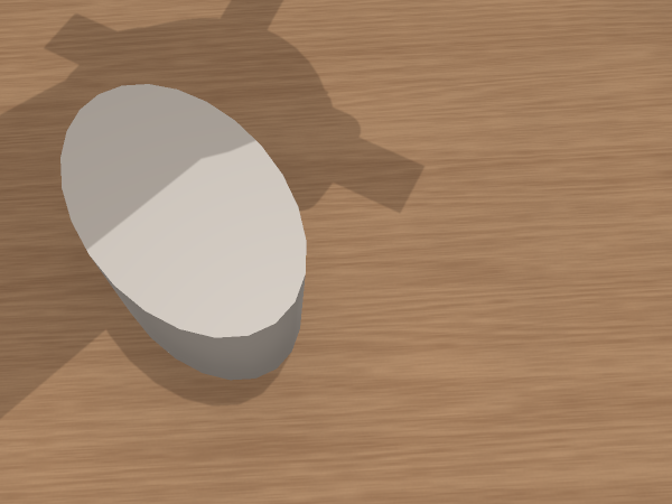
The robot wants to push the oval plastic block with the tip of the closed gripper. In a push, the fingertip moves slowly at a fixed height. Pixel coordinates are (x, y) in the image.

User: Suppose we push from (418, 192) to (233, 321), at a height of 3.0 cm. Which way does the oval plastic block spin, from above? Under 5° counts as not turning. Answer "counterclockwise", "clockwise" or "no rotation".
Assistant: clockwise
